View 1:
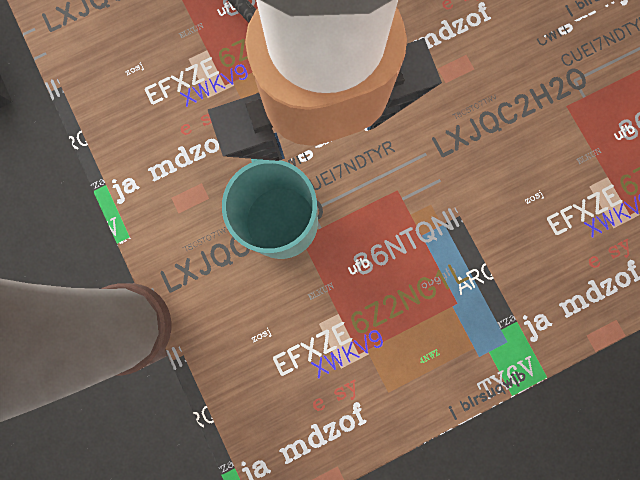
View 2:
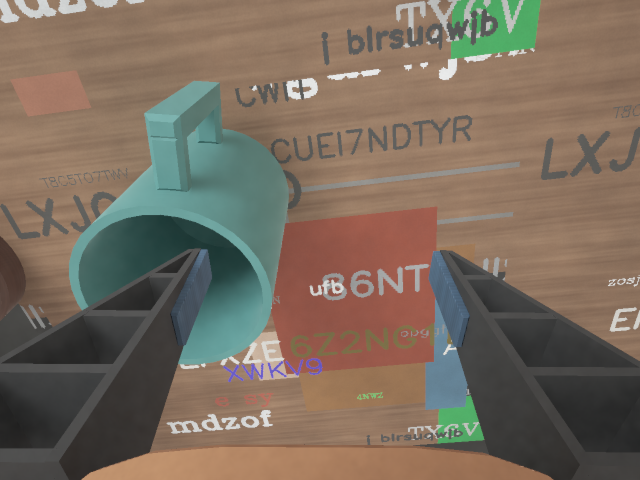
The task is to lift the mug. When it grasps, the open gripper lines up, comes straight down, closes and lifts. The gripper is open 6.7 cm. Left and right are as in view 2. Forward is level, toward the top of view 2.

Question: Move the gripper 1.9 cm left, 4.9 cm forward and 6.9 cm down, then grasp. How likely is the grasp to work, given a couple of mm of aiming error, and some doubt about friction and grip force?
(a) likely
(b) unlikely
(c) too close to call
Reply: b
